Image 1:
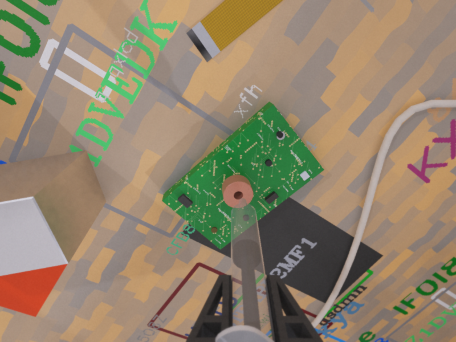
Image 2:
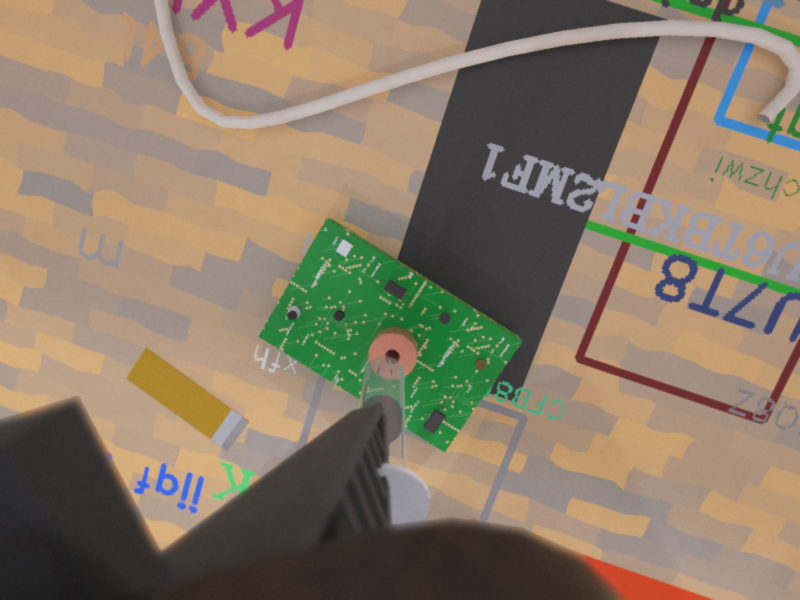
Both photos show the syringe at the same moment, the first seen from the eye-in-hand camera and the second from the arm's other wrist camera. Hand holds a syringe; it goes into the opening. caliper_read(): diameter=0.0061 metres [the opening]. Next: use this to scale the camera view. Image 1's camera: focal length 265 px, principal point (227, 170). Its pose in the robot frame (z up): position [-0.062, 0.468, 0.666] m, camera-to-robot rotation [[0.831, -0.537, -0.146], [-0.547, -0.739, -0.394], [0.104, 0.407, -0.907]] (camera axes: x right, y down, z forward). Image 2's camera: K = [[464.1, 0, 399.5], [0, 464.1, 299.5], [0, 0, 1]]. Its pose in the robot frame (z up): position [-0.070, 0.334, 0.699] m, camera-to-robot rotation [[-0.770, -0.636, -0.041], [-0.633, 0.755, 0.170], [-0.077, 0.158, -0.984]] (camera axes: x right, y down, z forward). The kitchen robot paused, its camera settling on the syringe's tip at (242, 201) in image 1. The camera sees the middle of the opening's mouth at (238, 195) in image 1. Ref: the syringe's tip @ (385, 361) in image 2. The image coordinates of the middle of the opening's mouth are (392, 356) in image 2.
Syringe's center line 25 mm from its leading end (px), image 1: (244, 227)
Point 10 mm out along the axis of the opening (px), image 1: (240, 203)
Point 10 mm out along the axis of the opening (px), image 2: (389, 363)
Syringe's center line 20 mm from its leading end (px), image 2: (383, 383)
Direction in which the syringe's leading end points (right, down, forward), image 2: [0.00, -0.25, 0.97]
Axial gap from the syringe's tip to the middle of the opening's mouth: 1.0 cm
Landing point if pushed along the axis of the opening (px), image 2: (388, 354)
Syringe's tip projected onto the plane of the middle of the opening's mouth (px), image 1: (240, 193)

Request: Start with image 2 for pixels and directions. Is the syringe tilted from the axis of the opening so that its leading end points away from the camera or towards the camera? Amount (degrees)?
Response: 4 degrees towards

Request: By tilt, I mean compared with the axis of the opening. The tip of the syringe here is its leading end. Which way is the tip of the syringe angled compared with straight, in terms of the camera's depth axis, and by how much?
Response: Toward the camera, 4°

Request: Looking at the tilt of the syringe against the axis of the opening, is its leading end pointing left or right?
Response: Left

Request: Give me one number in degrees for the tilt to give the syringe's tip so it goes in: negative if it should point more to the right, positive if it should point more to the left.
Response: -6°

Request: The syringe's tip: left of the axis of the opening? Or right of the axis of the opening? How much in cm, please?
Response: 0.2 cm left

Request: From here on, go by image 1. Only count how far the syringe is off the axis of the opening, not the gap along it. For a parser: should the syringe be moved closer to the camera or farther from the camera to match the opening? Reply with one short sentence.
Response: It should be moved farther from the camera.

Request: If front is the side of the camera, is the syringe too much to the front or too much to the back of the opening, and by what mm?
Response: Too much to the front, 1 mm.

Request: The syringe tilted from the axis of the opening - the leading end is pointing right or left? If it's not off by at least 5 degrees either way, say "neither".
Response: Right
